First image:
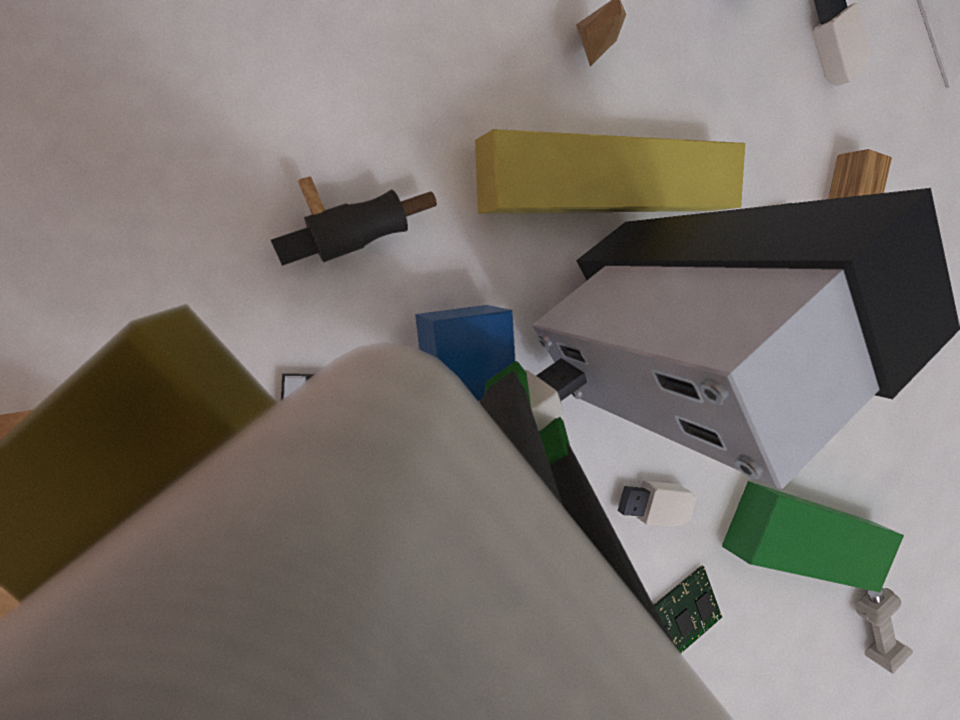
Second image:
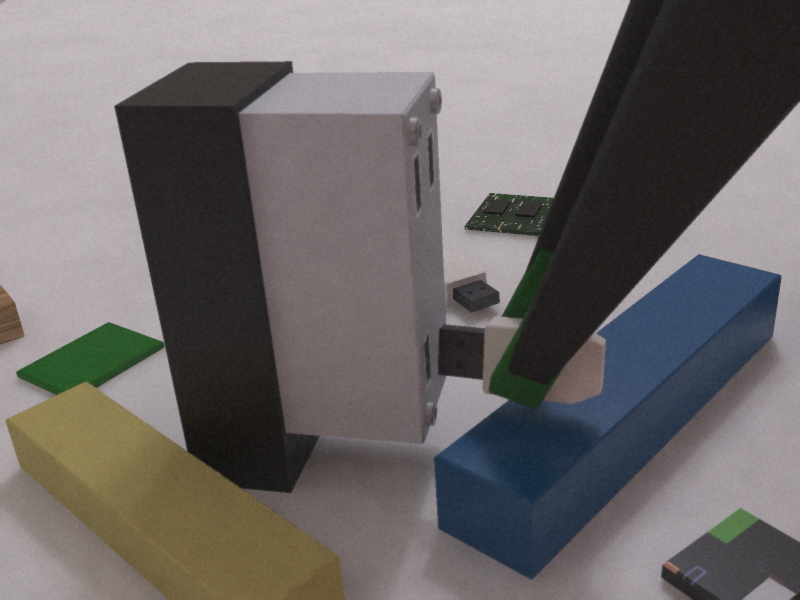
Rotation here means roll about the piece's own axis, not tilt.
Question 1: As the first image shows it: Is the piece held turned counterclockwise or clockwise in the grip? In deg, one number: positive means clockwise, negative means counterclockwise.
26
